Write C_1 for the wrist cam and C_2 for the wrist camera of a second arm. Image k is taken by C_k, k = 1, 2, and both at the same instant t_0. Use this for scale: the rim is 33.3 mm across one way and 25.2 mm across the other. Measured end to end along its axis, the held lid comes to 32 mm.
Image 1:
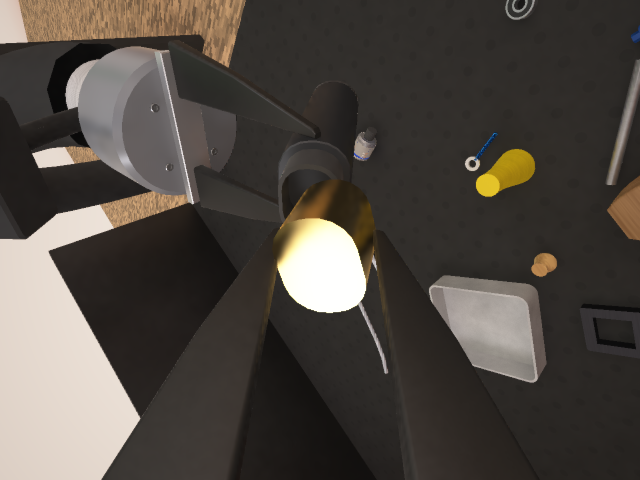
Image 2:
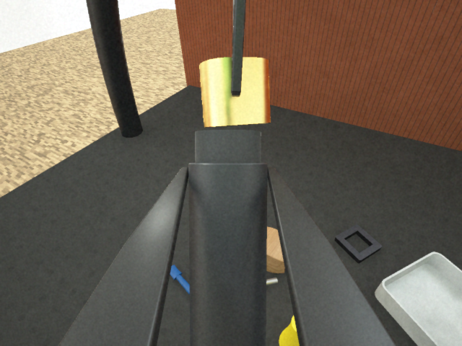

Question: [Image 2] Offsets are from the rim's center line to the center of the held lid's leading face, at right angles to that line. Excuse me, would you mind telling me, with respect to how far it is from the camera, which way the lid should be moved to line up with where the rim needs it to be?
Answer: Nearer the camera

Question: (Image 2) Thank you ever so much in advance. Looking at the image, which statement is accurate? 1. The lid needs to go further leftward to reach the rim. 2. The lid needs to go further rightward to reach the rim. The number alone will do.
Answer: 1

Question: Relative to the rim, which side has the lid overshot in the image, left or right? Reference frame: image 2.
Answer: Right

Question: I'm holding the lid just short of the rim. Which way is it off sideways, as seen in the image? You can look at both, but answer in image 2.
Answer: Right.

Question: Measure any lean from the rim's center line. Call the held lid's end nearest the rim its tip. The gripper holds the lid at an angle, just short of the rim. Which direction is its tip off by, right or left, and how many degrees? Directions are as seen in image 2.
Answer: Right, 4 degrees

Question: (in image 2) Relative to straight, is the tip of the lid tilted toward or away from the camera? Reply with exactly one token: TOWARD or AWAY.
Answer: AWAY

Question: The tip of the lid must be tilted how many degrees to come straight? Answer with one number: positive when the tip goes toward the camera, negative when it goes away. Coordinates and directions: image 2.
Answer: +7°
